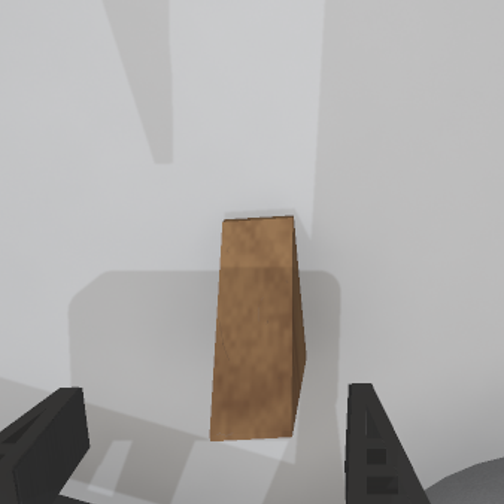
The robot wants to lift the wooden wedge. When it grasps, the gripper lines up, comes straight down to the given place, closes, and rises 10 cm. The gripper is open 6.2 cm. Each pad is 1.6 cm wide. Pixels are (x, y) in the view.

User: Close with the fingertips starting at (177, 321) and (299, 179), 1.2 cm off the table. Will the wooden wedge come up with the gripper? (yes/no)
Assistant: no
